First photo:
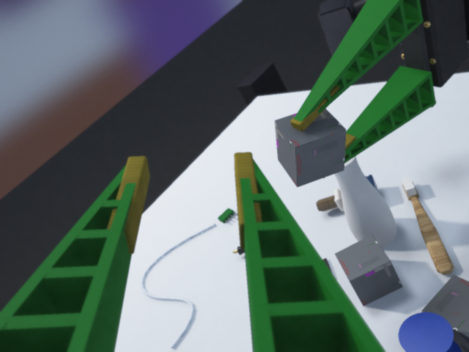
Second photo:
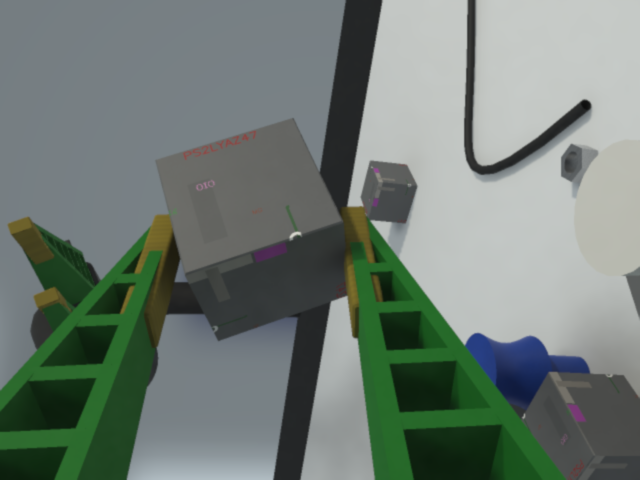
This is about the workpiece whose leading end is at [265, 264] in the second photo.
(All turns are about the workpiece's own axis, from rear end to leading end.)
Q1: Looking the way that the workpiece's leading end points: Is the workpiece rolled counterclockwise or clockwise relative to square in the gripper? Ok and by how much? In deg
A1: Counterclockwise, 17°

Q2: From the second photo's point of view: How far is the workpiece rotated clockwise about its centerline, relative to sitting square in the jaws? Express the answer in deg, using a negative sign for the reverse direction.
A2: -17
